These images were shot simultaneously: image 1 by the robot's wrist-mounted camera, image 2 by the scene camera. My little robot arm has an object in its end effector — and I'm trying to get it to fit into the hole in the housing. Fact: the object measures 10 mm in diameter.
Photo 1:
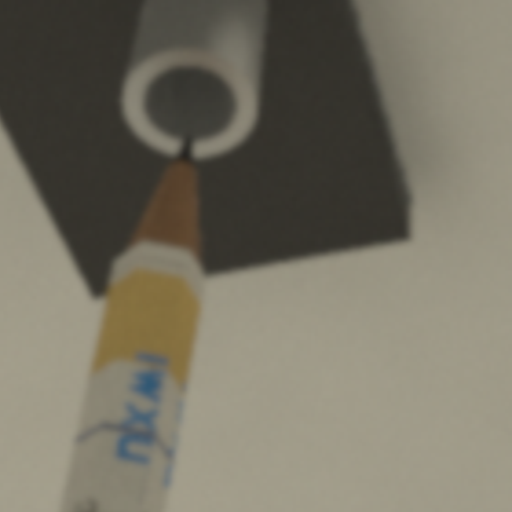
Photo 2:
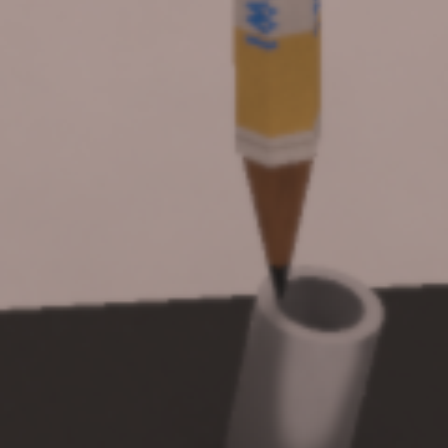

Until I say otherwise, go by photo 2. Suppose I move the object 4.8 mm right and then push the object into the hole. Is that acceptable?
No. Tilt the object's back end 11 degrees right and 2 degrees towards the camera, pivoting on its leading end. Then make that move, and slide it straight in.
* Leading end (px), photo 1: (188, 139)
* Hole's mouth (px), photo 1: (189, 104)
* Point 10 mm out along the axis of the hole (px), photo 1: (181, 156)
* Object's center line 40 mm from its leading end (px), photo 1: (127, 433)
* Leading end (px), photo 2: (279, 295)
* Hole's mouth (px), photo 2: (320, 303)
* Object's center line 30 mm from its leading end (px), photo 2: (277, 56)
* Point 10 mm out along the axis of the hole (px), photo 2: (336, 232)
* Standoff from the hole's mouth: 0.2 mm
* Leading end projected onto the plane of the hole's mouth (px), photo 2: (279, 297)
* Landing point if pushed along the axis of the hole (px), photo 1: (188, 138)
